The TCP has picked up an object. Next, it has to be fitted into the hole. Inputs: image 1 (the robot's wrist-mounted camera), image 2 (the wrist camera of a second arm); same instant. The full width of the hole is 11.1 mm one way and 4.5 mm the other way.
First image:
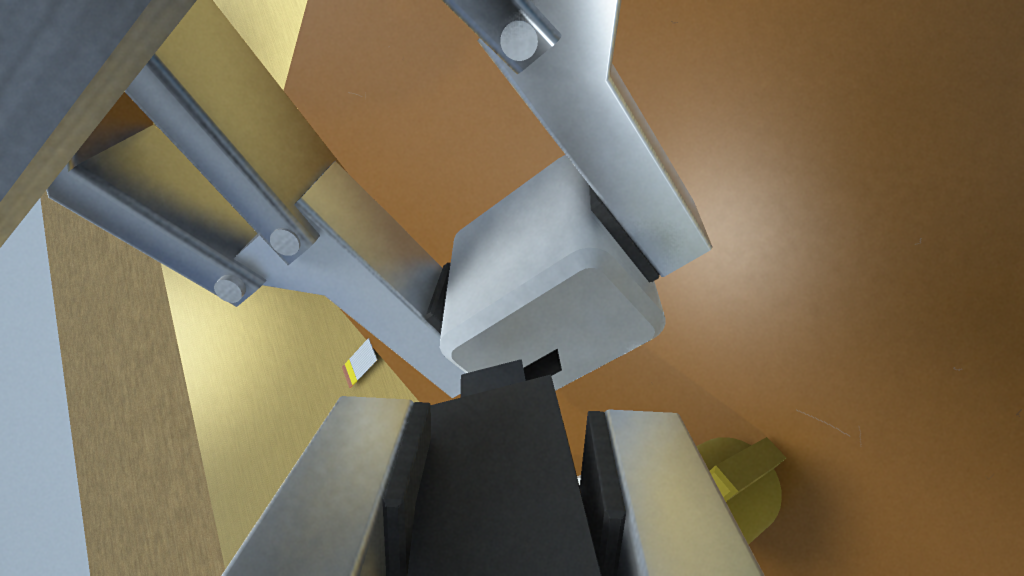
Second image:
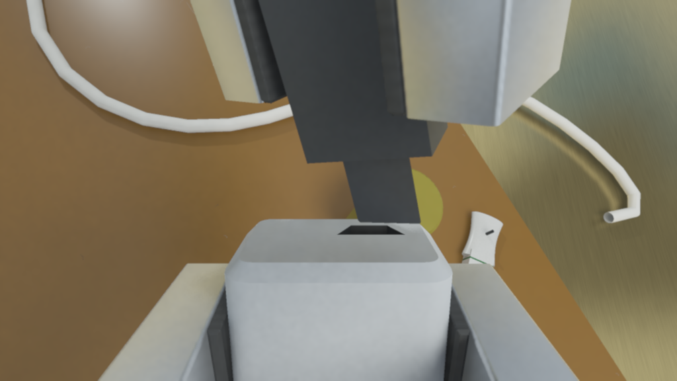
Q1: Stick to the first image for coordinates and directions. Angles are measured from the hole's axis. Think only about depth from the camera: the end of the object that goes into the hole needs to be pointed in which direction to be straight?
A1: Toward the camera
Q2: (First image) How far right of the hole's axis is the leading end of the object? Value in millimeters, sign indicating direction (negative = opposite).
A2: -7
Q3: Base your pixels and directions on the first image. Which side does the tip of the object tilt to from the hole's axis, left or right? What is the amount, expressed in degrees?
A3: 4° left
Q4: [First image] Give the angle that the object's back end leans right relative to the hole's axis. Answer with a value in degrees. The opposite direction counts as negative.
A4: 4
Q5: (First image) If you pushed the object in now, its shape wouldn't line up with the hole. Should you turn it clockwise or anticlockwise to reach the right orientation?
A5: Turn it anticlockwise.
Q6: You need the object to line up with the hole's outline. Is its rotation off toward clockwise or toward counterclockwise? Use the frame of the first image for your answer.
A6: It's off toward clockwise.
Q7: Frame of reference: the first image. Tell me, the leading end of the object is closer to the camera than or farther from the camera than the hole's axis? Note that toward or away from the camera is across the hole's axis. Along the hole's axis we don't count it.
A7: closer
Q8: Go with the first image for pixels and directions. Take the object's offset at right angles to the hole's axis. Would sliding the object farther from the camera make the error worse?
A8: No
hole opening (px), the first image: (538, 371)
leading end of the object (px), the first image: (494, 375)
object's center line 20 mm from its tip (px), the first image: (501, 464)
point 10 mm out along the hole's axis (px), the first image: (540, 422)
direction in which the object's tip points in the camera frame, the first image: [-0.07, -0.38, 0.92]
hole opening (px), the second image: (370, 229)
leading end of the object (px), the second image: (392, 217)
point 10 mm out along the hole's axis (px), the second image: (371, 170)
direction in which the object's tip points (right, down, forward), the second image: [0.24, 0.88, 0.42]
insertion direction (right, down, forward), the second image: [0.00, 0.97, 0.26]
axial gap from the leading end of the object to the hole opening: 5 mm
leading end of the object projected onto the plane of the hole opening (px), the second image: (391, 248)
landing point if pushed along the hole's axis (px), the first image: (494, 352)
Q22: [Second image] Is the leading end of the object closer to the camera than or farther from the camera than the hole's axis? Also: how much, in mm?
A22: 7 mm closer
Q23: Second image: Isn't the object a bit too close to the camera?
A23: Yes
